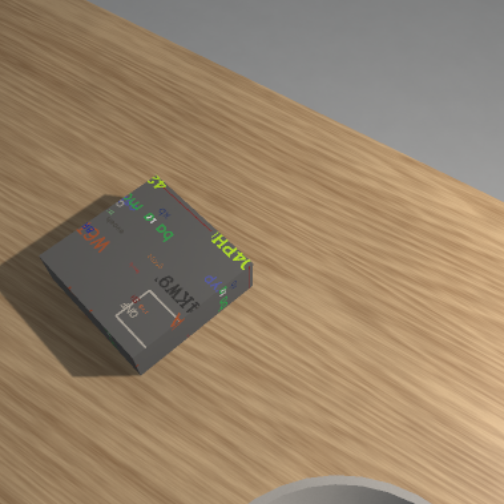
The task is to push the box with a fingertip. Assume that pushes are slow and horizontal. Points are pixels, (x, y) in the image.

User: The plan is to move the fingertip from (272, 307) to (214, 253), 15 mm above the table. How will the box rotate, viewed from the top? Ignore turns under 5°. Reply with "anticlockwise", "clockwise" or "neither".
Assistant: anticlockwise
